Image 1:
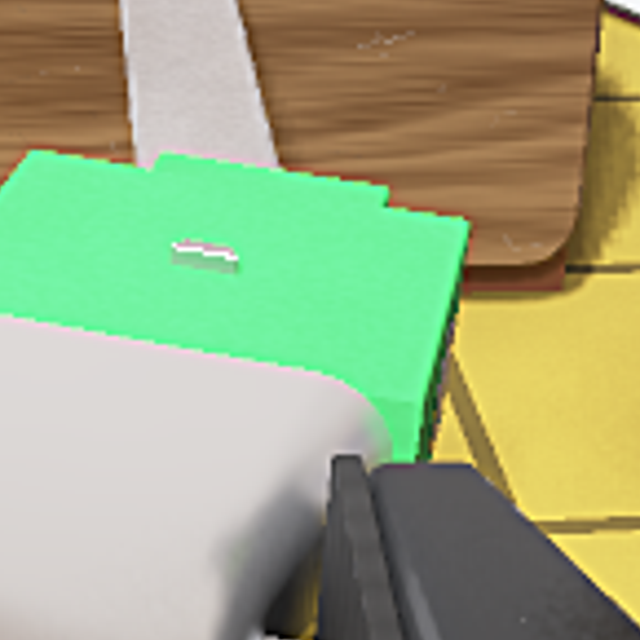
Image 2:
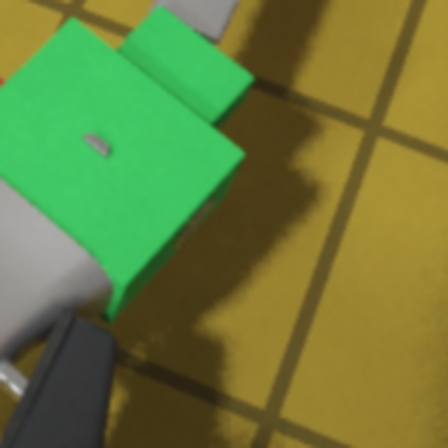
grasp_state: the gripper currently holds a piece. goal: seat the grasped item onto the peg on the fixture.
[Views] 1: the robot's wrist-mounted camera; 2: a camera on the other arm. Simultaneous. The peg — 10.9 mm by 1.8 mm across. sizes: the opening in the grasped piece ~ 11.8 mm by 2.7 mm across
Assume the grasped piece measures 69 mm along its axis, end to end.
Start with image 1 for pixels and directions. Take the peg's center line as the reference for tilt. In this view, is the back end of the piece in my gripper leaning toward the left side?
Yes
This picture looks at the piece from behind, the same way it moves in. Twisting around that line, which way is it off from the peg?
Clockwise.
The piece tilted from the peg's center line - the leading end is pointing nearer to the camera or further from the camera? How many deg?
Further, 4.0°
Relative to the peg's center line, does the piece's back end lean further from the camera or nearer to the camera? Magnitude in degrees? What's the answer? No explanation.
Nearer, 4.0°
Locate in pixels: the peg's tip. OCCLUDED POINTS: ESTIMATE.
(214, 204)
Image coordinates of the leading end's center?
(269, 216)
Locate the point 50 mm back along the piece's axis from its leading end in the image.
(82, 601)
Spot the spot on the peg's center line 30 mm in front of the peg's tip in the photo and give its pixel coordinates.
(250, 409)
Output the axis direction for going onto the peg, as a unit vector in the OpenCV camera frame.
[-0.02, -0.26, 0.97]
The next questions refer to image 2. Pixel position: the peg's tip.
(183, 28)
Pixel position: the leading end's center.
(202, 52)
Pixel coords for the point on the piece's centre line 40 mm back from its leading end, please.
(13, 250)
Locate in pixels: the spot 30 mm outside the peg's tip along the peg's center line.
(99, 205)
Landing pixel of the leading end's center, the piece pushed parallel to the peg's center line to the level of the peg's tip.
(209, 38)
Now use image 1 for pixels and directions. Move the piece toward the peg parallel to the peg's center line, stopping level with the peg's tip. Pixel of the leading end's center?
(266, 202)
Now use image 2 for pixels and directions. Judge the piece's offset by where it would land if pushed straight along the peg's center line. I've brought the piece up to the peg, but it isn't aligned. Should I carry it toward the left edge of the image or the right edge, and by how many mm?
The left edge, 4 mm
